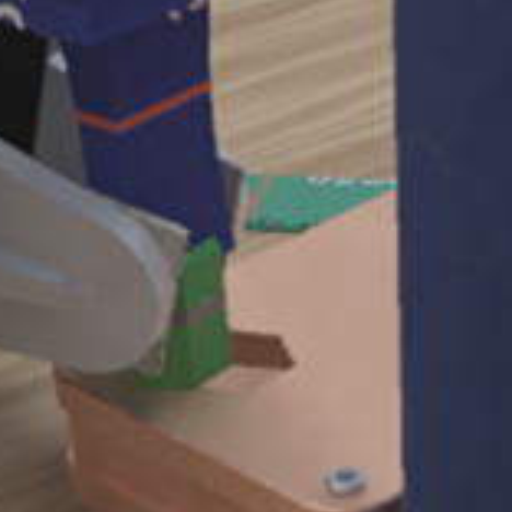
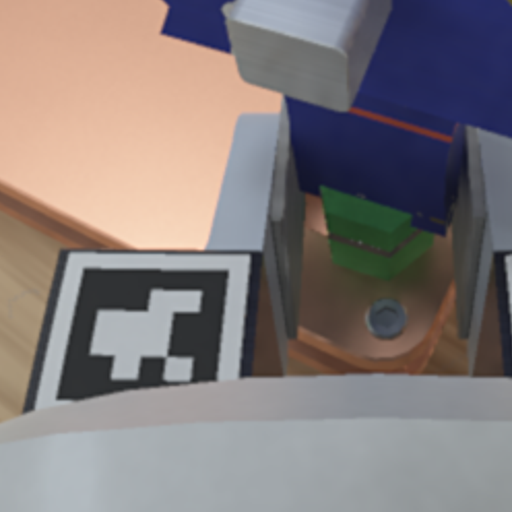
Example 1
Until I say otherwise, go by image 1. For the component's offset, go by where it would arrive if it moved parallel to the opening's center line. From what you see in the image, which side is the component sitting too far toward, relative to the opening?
The left
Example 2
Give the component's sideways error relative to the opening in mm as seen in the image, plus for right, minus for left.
-7.0 mm
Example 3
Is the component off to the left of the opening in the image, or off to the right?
It's off to the left.
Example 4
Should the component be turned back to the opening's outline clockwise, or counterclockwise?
clockwise
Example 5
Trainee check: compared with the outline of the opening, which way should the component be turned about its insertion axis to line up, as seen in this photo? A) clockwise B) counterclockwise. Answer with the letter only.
A
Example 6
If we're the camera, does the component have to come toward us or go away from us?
away from us
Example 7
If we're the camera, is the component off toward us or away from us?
toward us
